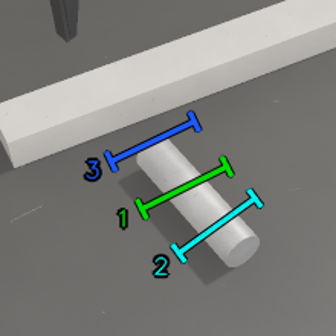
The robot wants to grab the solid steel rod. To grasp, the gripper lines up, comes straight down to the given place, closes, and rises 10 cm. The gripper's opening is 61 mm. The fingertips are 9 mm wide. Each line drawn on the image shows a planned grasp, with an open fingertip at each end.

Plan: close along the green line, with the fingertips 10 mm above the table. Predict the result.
It's held firmly, and lifts cleanly.
